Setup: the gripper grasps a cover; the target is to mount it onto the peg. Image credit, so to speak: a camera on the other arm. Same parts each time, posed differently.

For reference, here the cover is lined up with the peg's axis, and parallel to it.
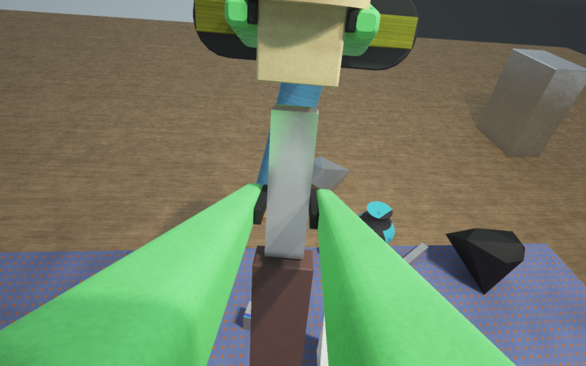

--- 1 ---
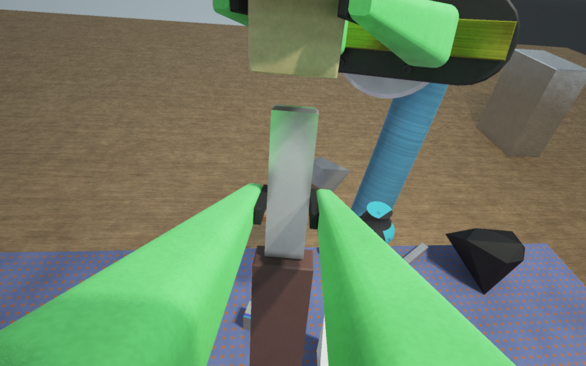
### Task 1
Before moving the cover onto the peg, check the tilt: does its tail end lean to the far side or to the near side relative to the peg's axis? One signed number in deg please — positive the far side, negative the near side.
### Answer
-9
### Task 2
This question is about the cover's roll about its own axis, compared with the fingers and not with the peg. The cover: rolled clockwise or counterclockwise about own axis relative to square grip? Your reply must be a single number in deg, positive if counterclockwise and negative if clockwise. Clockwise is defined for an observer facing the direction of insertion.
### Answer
21
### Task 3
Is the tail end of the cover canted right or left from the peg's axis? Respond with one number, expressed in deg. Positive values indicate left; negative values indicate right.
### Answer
0
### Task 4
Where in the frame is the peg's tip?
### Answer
(295,106)

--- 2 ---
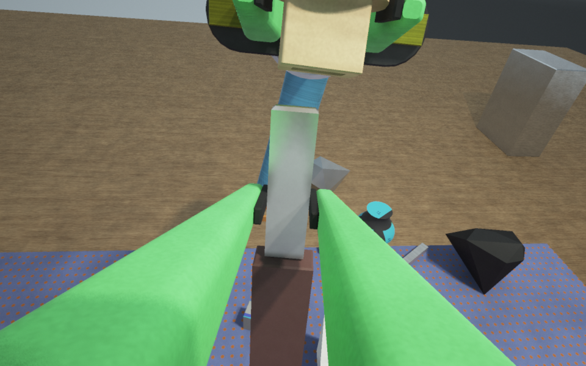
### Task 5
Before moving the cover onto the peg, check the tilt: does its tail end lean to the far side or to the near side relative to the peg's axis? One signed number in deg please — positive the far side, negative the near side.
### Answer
13
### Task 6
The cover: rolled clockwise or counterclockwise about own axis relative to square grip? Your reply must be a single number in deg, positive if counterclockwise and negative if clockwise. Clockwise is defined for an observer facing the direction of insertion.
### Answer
7
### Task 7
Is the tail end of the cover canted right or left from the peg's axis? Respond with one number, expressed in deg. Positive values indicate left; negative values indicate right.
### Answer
-1
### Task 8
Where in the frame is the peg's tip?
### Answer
(295,106)

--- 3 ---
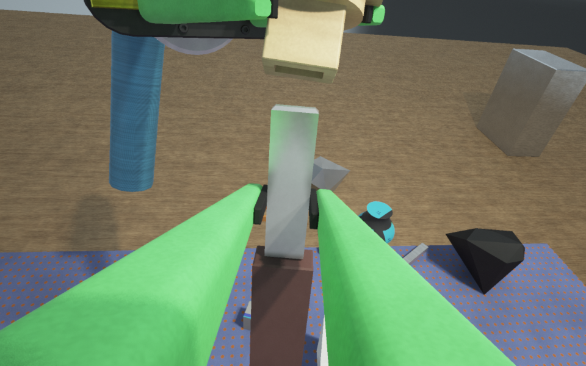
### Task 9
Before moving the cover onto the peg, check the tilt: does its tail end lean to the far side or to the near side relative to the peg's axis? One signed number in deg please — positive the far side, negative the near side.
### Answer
27
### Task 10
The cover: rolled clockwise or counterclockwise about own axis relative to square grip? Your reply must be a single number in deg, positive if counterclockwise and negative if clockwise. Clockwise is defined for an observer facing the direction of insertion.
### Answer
-26
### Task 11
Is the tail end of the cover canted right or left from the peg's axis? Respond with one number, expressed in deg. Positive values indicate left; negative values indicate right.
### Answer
-4
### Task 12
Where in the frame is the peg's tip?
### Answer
(295,106)

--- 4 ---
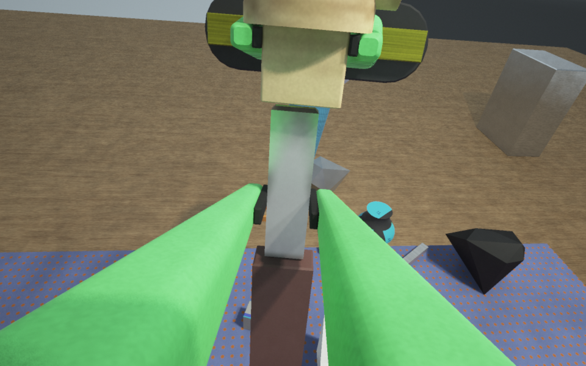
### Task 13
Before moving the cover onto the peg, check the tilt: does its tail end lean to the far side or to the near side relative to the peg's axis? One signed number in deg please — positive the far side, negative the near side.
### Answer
0
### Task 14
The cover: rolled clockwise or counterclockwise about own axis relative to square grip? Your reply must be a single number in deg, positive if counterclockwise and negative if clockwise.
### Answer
0
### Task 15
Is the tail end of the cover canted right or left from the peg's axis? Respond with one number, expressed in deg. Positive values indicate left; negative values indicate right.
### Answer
0
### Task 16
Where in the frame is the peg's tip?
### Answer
(295,106)

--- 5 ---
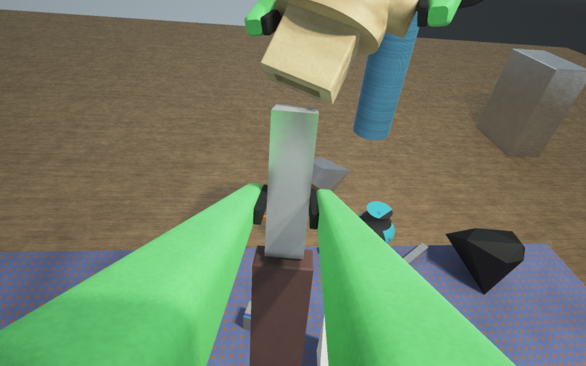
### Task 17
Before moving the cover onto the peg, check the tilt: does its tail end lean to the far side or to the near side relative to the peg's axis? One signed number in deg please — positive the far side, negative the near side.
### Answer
25
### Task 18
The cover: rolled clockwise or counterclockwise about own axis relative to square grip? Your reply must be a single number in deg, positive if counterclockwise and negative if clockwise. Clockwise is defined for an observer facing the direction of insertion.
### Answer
8
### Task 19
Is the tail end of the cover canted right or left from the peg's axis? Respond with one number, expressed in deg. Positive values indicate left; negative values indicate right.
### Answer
-21
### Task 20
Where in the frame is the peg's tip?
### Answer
(295,106)
